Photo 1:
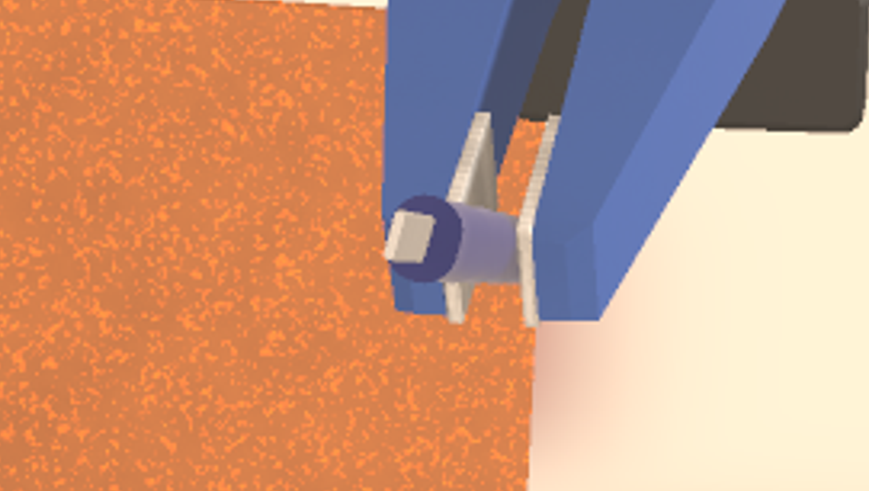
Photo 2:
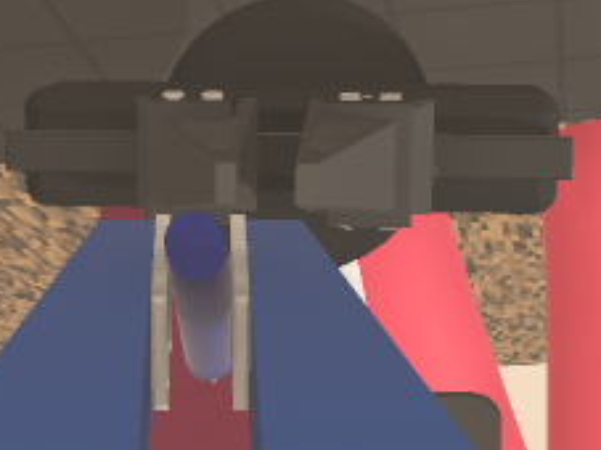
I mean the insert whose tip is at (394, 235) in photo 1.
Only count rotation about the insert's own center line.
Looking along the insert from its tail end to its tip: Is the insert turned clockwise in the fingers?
no
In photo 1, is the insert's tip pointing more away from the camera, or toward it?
toward
